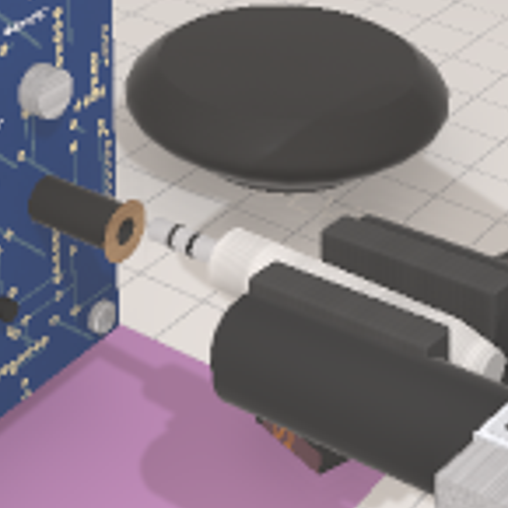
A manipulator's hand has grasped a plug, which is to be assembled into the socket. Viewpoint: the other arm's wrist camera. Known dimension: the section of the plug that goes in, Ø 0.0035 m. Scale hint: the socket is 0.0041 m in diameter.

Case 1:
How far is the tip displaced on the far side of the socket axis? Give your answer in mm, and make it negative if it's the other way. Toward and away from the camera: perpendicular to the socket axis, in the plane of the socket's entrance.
-1
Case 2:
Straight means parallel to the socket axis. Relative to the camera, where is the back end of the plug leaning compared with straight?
Toward the camera
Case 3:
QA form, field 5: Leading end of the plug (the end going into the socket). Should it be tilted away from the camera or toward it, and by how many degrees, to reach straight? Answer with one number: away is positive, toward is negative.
-6°
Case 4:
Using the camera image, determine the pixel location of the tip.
(152, 227)
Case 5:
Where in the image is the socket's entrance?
(125, 231)
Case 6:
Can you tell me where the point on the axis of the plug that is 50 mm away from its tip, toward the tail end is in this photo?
(454, 357)
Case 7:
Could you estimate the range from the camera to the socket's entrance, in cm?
22.3 cm
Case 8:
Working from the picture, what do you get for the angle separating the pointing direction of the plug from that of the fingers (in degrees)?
2 degrees
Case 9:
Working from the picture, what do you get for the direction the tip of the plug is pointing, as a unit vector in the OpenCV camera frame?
[-0.76, -0.39, 0.52]
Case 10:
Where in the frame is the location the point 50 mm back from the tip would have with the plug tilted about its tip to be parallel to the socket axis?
(471, 357)
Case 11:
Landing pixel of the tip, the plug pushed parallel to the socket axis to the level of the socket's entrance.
(126, 216)
